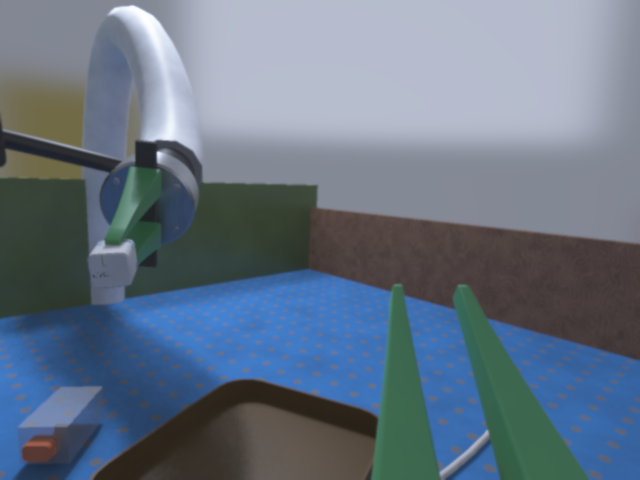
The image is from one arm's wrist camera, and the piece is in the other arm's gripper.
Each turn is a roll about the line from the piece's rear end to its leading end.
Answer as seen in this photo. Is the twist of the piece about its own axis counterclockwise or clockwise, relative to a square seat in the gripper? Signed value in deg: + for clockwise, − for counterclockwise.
-6.2

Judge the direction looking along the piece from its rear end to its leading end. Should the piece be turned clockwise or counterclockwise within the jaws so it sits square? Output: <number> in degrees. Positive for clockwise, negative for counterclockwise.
-6.2

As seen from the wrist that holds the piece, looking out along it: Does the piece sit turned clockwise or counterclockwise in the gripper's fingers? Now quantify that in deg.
Clockwise, 6.2 deg

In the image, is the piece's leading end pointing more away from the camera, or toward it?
Toward
